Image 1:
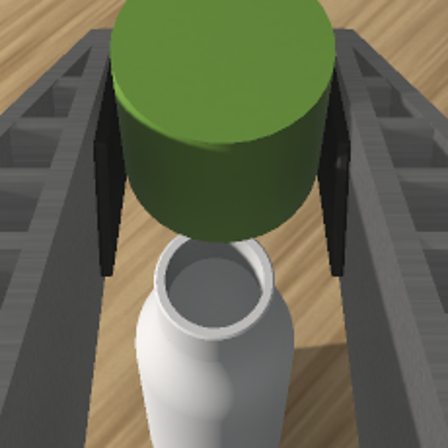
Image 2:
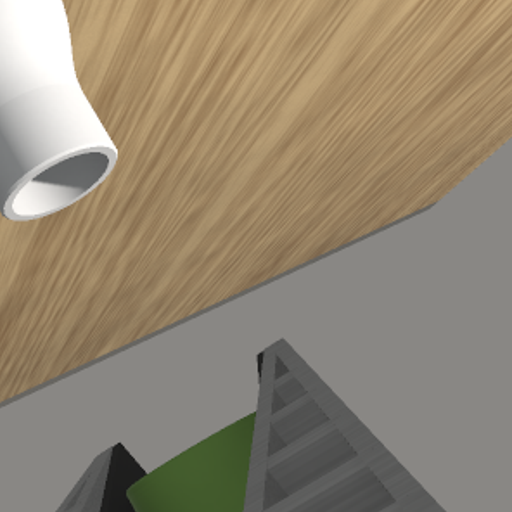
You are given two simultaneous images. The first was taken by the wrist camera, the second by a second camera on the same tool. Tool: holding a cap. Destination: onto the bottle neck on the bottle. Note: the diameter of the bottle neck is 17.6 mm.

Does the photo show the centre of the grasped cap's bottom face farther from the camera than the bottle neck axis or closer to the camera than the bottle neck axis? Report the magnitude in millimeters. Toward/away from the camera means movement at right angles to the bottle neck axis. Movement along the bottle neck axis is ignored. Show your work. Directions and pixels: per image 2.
Image 2: leading end at (202, 447), bottle neck at (61, 184)
Image 1: leading end at (221, 153), bottle neck at (214, 279)
Let g be the gap along the axis, d the offset away from image 2's camera, and s the offset to the right in image 2
s ≈ -1.4 mm
In image 2 it looks 36.6 mm out along the axis: 0.93 g + 0.36 d = 36.6
In image 1 it looks 13.9 mm out along the axis: 0.38 g + 0.88 d + 0.29 s = 13.9
Solving: g = 39.7 mm, d = -0.9 mm
=> Closer, 0.9 mm
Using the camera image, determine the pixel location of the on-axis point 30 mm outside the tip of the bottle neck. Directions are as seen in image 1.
(213, 181)
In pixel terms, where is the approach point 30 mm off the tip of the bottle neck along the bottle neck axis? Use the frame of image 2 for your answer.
(174, 377)
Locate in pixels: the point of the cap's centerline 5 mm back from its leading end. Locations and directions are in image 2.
(222, 481)
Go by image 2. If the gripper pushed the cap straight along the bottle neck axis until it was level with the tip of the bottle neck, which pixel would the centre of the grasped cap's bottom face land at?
(50, 187)
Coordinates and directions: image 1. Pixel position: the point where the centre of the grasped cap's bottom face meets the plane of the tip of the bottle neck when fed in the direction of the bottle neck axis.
(221, 288)
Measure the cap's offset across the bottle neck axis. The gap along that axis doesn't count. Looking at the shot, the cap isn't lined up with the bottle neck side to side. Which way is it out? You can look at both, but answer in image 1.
Right
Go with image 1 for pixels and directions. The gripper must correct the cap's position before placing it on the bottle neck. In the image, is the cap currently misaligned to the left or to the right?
To the right
